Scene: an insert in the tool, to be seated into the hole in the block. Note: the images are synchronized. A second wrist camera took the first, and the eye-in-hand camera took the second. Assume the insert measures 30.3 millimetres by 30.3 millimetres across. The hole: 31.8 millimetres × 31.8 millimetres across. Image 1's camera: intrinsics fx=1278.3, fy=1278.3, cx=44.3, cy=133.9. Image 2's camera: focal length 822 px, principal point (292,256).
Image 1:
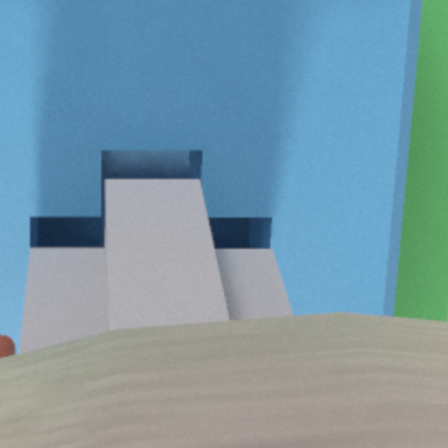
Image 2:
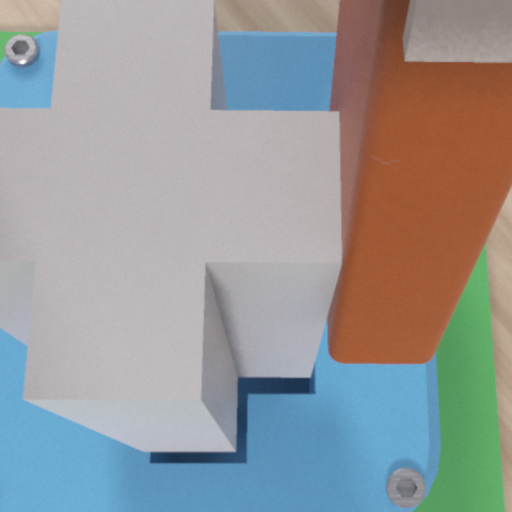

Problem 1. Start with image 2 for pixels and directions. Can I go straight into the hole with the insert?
Yes. It's lined up and straight, so guide it straight in.
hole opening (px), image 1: (149,261)
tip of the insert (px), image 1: (150,290)
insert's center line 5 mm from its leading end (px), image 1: (151,308)
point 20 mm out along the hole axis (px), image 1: (156,334)
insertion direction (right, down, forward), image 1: [0.04, -0.34, 0.94]
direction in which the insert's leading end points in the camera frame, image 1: [0.03, -0.34, 0.94]
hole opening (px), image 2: (202,347)
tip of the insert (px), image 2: (194,332)
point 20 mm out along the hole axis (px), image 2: (187,315)
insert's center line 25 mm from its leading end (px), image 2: (171,282)
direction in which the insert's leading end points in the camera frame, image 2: [-0.02, 0.29, 0.96]
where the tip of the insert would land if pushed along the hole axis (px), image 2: (200,345)
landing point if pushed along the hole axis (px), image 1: (147,260)
